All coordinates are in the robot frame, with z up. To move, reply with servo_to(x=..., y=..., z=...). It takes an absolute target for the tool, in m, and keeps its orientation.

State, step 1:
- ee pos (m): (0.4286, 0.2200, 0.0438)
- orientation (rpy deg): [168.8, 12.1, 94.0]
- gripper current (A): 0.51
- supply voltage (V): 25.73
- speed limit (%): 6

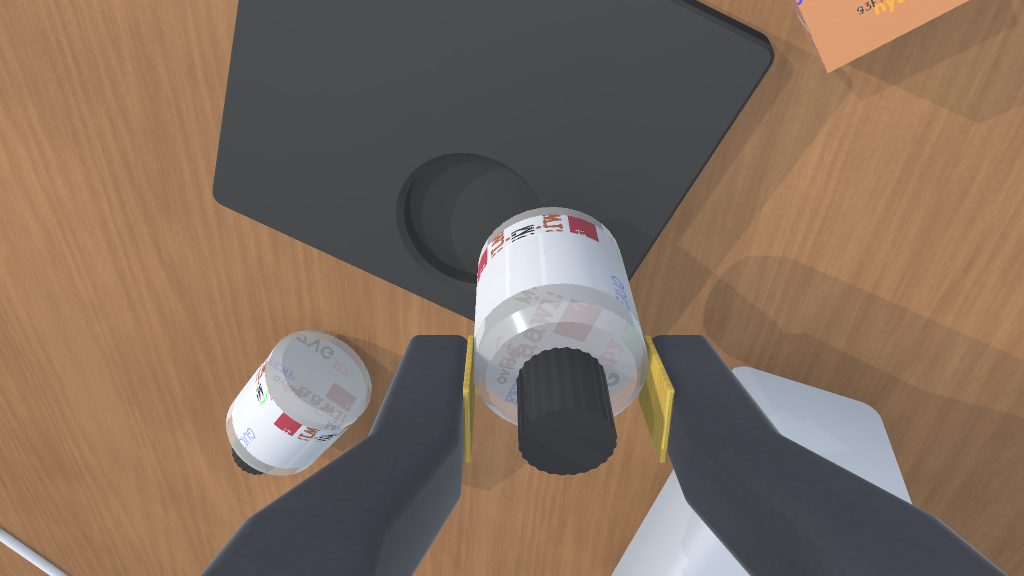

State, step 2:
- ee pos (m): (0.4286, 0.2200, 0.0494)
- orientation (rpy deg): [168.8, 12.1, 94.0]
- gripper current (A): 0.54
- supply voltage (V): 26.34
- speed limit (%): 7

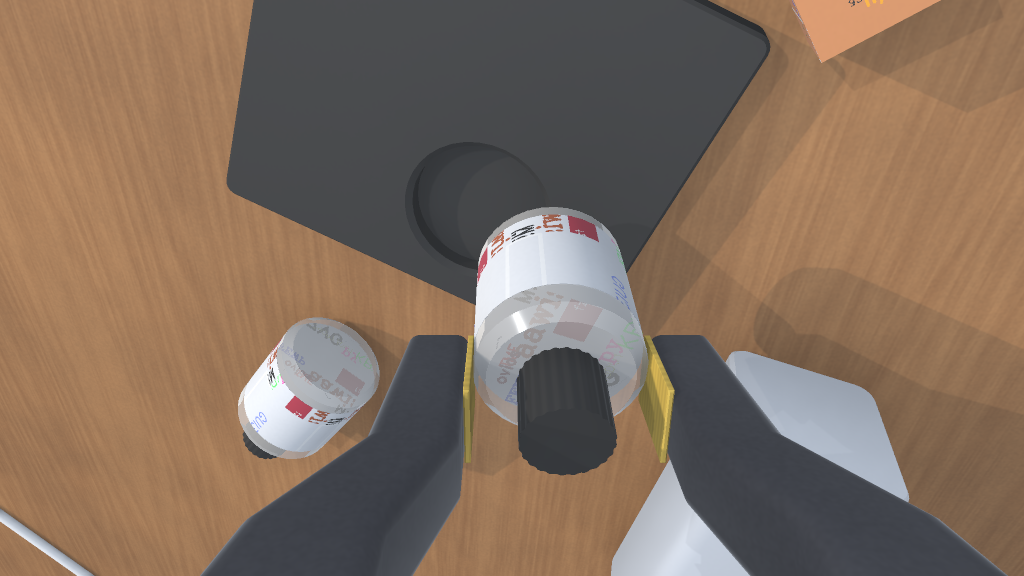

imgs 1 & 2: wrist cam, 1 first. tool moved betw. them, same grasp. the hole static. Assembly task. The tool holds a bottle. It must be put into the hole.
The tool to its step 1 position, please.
servo_to(x=0.4286, y=0.2200, z=0.0438)

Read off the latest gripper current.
0.54 A

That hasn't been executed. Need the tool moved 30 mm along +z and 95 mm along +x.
servo_to(x=0.5236, y=0.2200, z=0.0794)
